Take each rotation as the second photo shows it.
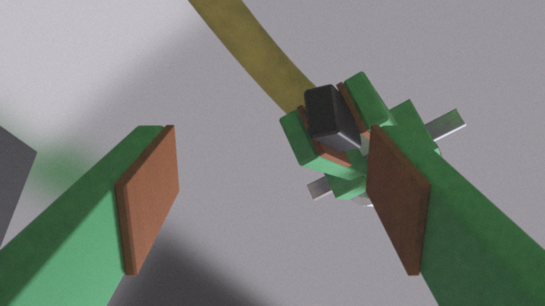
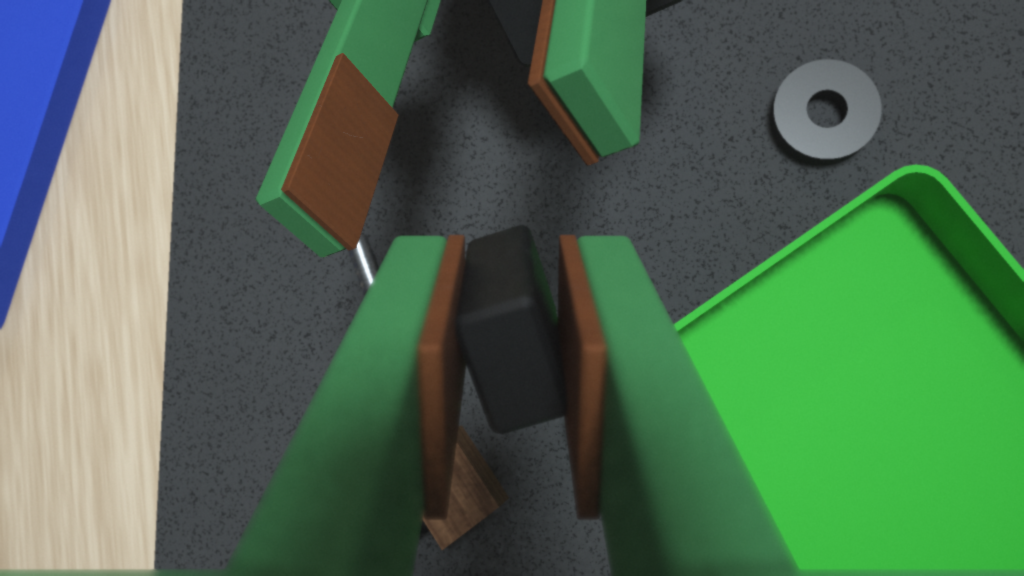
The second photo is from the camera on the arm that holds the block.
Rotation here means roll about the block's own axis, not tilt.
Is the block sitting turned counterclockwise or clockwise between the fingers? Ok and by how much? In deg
Counterclockwise, 18°
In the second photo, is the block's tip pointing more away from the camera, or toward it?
Away
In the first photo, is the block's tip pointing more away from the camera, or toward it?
Toward
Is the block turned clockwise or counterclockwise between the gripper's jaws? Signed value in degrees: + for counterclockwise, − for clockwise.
18
